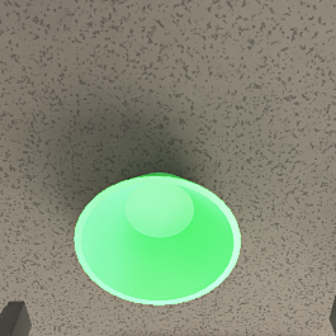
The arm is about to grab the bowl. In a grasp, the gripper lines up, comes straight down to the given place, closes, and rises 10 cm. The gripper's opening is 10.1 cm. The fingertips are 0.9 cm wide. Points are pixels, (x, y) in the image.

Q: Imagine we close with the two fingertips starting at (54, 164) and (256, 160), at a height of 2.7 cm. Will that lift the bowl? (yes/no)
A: no
